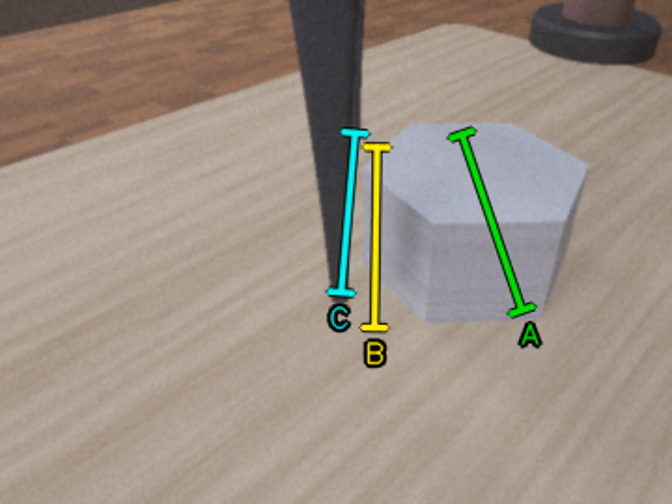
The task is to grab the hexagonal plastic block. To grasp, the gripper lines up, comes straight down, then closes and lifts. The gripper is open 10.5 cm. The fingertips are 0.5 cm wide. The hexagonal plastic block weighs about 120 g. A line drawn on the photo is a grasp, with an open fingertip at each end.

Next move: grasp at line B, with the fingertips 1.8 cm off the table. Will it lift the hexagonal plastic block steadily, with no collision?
No.
